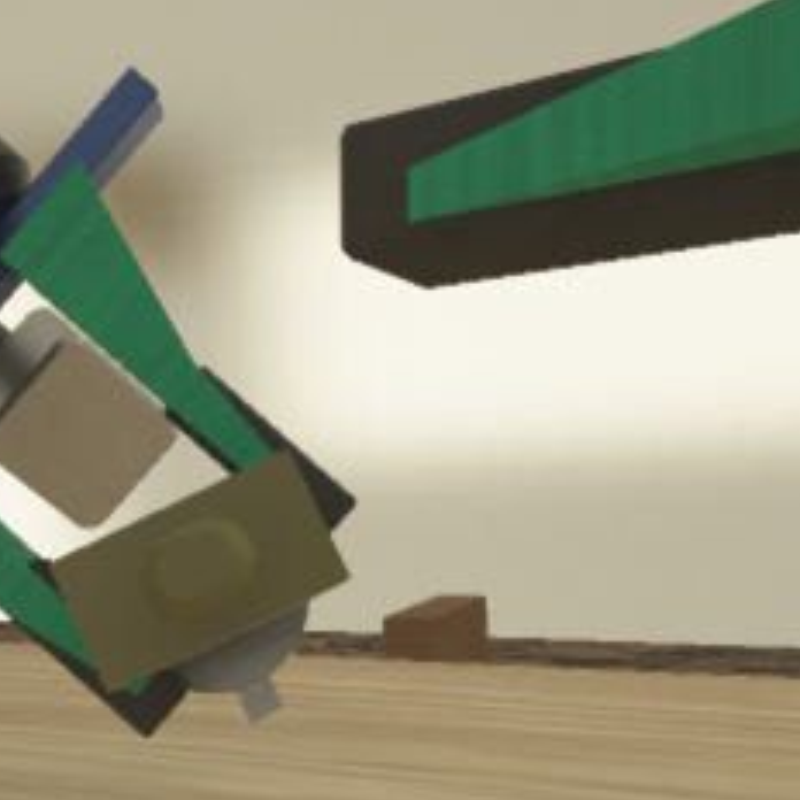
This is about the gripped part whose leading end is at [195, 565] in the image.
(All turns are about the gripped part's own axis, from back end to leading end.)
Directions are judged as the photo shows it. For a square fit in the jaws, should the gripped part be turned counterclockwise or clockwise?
Counterclockwise

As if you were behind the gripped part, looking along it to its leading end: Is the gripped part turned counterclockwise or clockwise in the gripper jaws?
Counterclockwise

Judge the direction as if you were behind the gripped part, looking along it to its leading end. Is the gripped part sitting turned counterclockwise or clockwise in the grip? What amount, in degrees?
23 degrees counterclockwise

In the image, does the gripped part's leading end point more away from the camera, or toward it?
Toward
